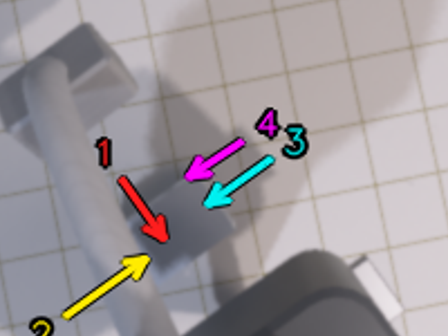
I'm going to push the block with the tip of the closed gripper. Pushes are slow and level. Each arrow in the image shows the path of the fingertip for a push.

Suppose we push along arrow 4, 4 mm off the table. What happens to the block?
It slides, and turns counterclockwise by about 20° (seen from above).
